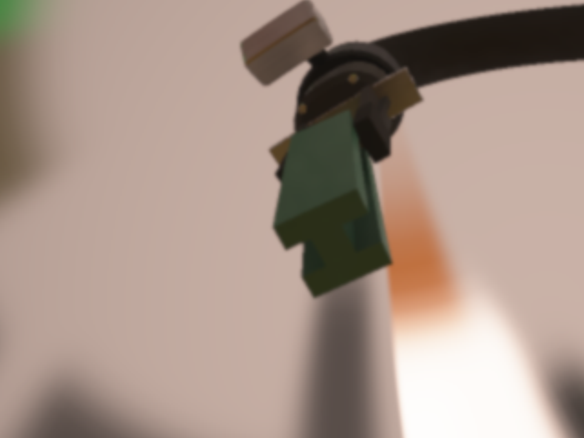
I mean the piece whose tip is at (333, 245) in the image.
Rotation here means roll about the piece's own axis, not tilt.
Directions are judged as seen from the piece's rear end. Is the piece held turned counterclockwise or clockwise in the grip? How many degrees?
8° counterclockwise
